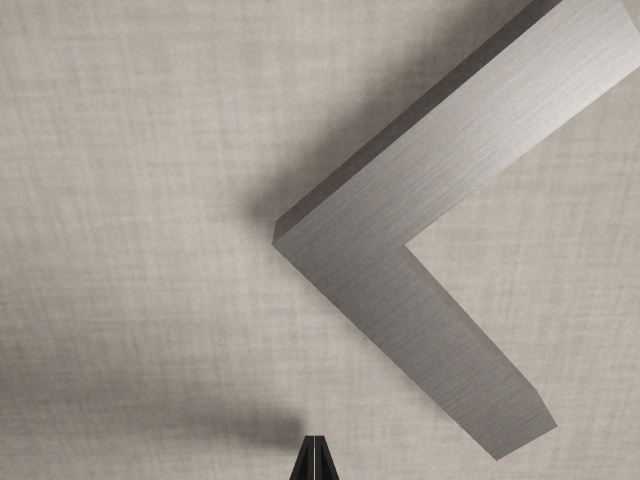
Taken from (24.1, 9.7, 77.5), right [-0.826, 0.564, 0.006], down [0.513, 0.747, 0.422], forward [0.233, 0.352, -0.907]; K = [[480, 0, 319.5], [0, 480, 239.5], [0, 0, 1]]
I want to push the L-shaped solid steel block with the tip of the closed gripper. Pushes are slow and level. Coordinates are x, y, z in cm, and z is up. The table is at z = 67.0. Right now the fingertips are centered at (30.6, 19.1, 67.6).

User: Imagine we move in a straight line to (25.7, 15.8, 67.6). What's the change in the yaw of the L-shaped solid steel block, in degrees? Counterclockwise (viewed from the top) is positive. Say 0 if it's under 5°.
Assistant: 0

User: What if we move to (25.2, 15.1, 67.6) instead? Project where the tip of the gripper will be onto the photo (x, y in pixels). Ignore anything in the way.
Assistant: (408, 257)
